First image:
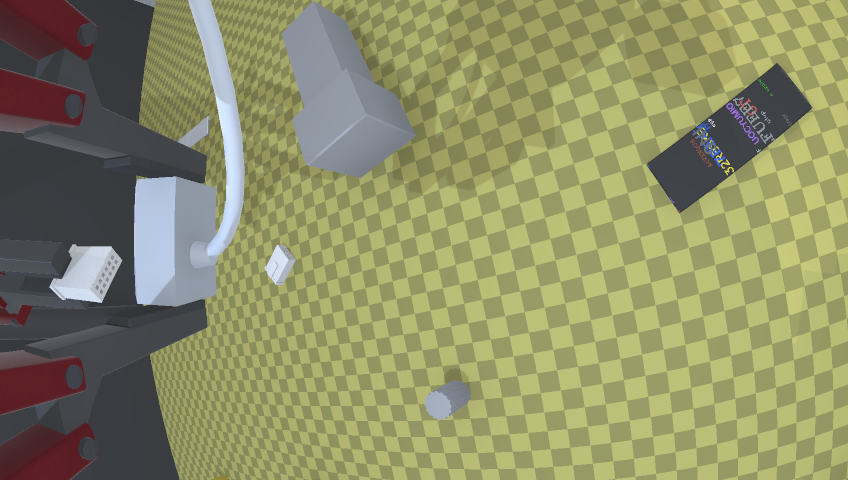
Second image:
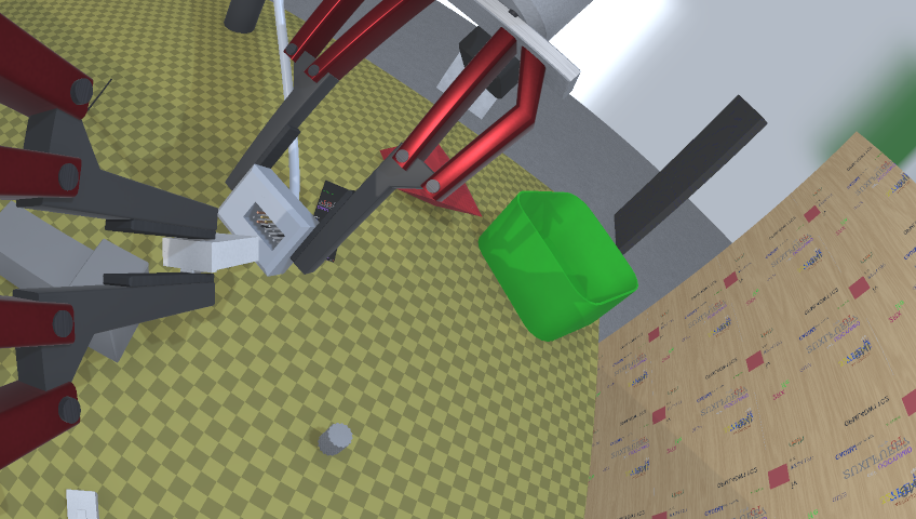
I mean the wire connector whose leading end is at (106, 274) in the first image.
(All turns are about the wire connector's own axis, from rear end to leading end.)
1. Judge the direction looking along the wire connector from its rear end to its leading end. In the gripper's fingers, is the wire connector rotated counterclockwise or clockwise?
Clockwise
